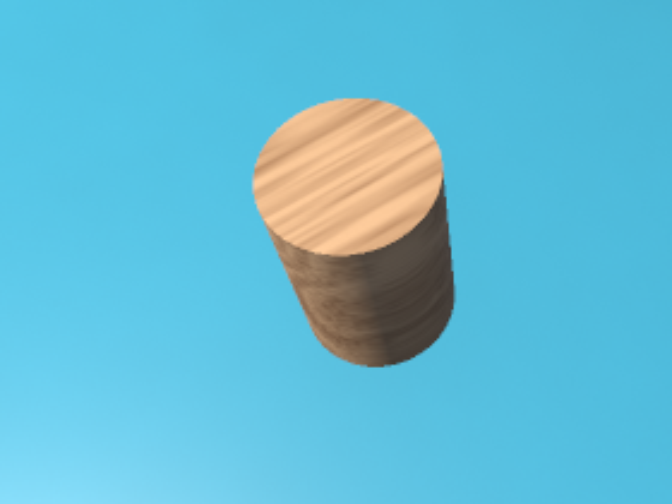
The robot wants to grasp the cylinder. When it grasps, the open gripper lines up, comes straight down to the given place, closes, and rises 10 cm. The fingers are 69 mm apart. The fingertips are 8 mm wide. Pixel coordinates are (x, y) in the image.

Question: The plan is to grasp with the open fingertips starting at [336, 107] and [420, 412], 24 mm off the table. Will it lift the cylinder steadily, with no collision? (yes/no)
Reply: yes
